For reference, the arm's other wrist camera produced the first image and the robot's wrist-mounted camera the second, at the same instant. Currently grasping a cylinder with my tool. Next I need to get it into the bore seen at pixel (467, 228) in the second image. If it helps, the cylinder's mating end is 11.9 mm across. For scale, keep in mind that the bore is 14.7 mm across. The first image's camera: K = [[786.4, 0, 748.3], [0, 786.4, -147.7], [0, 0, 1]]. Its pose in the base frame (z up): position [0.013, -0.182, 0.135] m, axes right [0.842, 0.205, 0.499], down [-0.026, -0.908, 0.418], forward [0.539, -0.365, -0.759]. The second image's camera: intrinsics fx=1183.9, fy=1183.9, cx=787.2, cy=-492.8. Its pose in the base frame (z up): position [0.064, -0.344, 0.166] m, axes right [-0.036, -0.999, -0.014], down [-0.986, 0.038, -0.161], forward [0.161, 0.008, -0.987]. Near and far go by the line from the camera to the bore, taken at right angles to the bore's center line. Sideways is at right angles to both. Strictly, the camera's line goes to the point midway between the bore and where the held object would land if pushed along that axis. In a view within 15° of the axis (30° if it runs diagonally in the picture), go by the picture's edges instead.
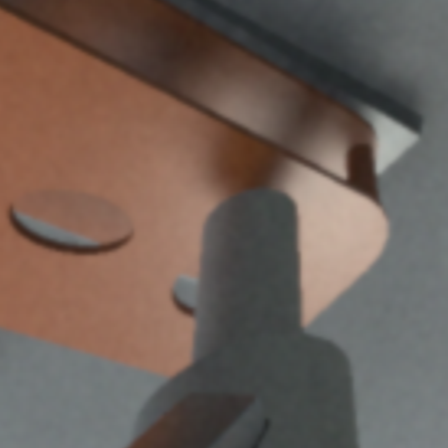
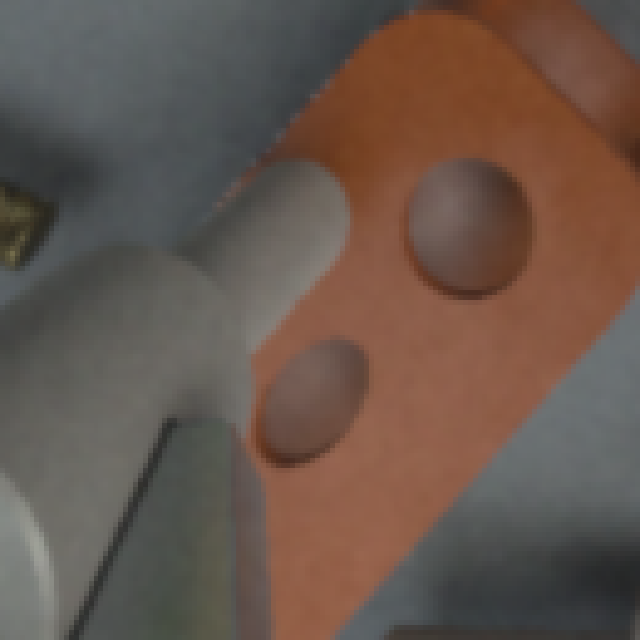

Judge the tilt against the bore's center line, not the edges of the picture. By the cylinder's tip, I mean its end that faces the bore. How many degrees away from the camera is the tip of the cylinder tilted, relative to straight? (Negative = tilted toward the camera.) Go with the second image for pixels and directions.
2.0°
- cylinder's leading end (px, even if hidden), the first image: [251, 216]
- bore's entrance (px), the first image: [229, 282]
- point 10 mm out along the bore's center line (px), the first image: [223, 337]
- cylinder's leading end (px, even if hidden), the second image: [297, 215]
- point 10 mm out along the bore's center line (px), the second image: [433, 279]
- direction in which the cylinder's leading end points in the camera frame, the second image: [0.06, 0.13, 0.99]
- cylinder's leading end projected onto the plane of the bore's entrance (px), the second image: [318, 194]
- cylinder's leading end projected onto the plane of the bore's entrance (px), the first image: [253, 194]
